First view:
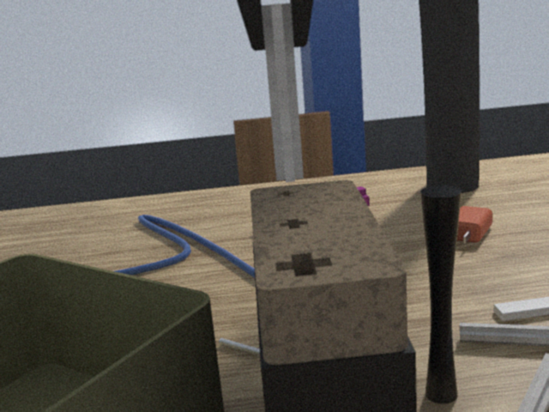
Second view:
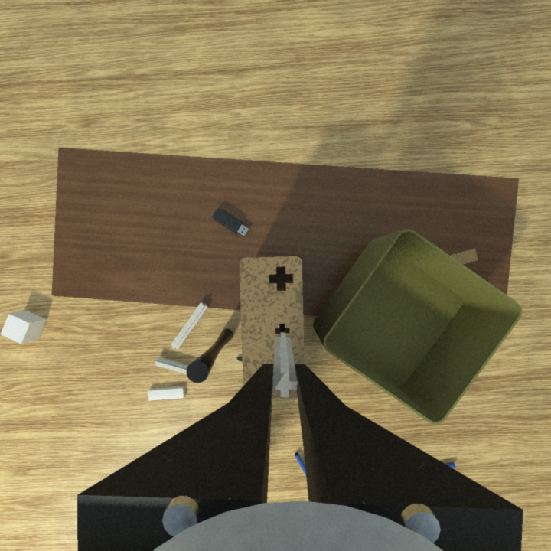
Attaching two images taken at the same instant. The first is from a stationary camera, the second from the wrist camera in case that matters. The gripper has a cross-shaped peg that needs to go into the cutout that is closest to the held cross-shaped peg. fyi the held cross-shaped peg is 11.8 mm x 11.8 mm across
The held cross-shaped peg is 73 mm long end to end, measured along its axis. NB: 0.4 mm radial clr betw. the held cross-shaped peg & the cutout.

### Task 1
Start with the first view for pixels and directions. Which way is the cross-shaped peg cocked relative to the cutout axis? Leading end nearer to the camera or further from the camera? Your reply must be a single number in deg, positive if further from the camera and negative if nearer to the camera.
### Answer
0

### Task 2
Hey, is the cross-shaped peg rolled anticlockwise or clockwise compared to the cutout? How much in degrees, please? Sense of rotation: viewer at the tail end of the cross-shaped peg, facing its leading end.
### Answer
Clockwise, 2°

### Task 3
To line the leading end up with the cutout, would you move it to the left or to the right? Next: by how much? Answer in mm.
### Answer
0 mm

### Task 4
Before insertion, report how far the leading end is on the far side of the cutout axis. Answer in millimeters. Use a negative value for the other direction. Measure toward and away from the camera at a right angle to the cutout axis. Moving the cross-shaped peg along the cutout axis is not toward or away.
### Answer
2

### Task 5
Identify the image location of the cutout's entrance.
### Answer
[293, 223]

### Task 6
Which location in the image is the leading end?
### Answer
[289, 178]

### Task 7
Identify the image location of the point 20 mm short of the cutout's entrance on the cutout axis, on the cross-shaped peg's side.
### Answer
[290, 180]

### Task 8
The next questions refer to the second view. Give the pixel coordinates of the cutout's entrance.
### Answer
[282, 330]

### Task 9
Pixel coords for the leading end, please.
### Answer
[282, 339]

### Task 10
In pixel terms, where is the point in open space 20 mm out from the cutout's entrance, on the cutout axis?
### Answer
[282, 337]

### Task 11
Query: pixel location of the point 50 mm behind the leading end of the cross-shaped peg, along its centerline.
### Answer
[283, 365]

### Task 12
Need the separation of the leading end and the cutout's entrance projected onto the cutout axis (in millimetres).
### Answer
21 mm

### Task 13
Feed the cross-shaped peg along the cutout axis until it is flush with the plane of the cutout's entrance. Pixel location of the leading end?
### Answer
[282, 332]

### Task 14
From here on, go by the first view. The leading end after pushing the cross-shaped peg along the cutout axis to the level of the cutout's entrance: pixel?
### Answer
[293, 222]
